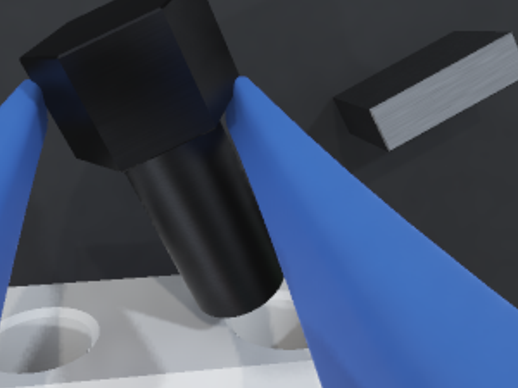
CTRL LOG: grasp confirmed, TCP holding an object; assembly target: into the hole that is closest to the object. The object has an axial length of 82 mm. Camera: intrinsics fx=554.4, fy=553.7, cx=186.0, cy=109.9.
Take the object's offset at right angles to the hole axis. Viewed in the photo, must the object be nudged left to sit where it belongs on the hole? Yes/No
No

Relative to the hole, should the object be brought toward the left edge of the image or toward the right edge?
It should be brought toward the right edge.

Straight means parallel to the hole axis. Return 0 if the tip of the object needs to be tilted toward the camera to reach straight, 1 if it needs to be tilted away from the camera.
0

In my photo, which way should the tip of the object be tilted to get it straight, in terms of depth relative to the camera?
Toward the camera

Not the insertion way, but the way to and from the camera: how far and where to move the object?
4 mm farther from the camera

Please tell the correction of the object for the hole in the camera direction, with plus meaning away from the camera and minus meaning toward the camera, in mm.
+4 mm

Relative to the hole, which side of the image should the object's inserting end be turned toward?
Left
